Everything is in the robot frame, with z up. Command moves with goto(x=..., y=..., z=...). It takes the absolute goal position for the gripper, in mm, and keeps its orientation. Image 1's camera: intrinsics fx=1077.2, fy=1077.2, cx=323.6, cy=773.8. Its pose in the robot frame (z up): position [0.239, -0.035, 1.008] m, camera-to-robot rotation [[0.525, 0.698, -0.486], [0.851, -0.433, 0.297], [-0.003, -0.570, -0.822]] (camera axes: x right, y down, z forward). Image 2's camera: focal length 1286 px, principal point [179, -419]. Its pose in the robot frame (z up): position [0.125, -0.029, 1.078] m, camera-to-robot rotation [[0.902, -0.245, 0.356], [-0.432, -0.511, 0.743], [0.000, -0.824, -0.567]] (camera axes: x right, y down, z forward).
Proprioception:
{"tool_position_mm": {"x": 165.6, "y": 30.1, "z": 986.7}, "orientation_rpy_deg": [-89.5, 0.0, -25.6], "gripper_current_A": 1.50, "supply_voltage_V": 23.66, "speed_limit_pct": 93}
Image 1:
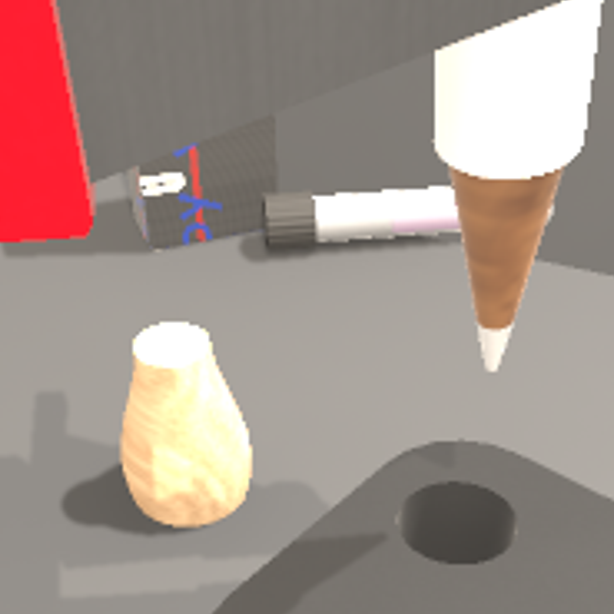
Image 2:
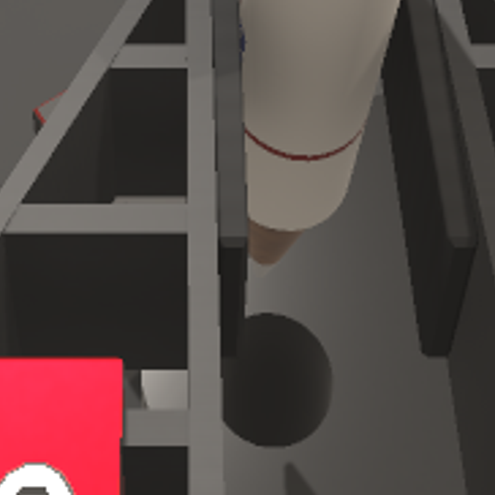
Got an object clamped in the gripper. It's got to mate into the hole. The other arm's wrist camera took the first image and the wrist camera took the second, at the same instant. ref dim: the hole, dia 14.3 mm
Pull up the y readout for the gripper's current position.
30.1

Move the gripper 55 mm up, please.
goto(x=165.6, y=30.1, z=1041.7)

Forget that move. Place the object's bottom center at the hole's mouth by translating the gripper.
goto(x=166.3, y=27.6, z=967.2)
